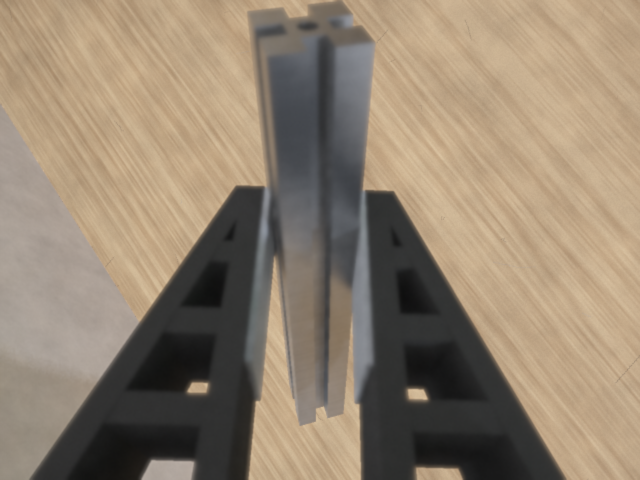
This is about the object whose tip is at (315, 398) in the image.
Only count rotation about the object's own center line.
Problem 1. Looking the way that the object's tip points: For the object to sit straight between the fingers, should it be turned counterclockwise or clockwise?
clockwise

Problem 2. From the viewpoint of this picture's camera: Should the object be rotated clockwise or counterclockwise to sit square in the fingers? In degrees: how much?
clockwise, 17 degrees

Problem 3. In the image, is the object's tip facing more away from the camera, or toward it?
away

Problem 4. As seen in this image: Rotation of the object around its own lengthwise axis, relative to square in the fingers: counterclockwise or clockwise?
counterclockwise

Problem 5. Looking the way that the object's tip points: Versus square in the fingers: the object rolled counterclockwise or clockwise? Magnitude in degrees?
counterclockwise, 17 degrees
